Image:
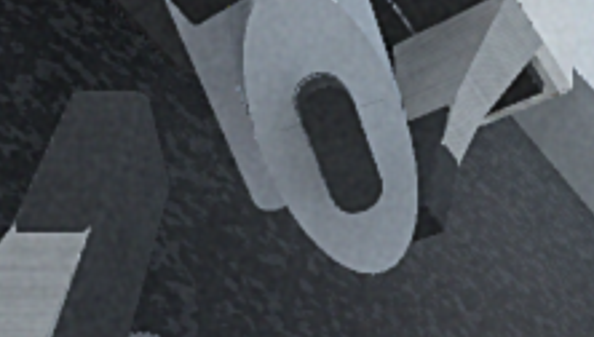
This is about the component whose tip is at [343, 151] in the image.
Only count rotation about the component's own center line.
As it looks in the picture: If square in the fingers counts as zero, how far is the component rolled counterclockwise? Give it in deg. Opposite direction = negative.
-18
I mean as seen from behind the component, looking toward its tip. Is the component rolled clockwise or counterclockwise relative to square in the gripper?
Counterclockwise
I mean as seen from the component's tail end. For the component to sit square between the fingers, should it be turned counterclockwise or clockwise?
Clockwise
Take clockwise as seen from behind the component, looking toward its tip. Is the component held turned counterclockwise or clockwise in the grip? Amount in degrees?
Counterclockwise, 18°
